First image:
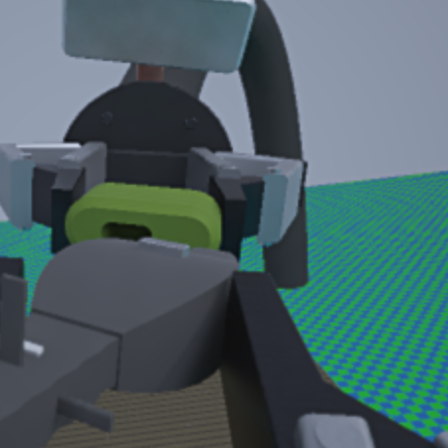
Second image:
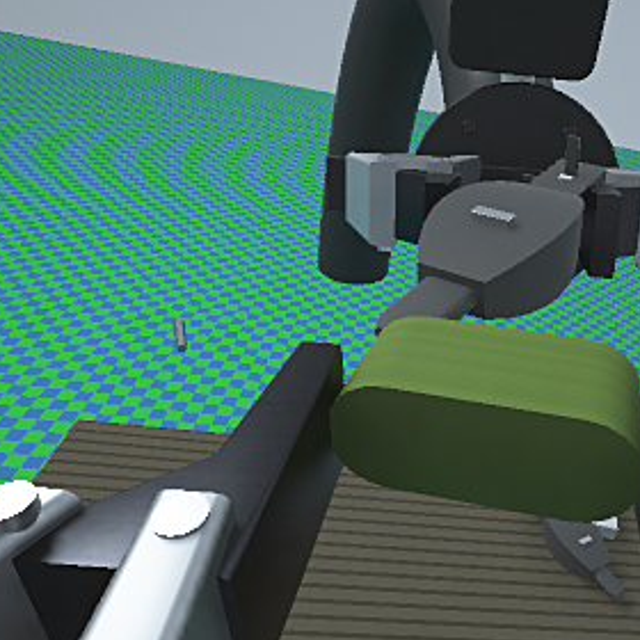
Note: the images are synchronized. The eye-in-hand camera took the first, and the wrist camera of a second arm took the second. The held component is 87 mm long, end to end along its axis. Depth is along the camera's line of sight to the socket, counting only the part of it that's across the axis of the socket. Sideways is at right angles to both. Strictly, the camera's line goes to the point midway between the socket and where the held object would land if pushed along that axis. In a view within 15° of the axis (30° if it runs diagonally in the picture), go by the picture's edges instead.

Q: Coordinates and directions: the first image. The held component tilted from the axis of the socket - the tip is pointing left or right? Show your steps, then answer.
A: Tip at (216, 256)
50 mm back along its center line: (119, 318)
If it were straight, that would be at (211, 364)
The difference has a component of 101.7 px left
At about 6.63 px/mm, that's 101.7 / 6.63 = 15.3 mm
Its rear end leans asin(15.3 / 50) = 18° that way, so its tip points right
Final answer: right

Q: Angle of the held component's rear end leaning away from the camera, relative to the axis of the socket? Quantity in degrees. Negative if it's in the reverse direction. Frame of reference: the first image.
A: -1

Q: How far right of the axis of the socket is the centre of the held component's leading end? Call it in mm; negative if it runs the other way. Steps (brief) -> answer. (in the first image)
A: Tip at (216, 256), socket at (126, 234)
Gap along the axis ≈ 5.4 mm
Pushed straight in, it lands at (217, 249)
Its miss has a component of 90.9 px right
Scale that way ≈ 4.02 px/mm
Offset = 90.9 / 4.02 = 22.6 mm
Final answer: 22.6
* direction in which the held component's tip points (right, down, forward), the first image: [0.47, -0.13, 0.87]
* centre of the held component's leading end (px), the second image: (394, 339)
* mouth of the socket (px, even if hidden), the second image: (527, 371)
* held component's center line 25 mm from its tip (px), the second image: (469, 274)
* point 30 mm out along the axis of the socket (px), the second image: (548, 286)
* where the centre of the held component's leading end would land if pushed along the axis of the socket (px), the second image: (383, 357)

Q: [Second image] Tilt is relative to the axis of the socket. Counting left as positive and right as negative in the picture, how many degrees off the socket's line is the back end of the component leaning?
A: -15°

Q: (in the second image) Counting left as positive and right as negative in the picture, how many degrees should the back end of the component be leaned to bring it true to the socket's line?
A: 15°
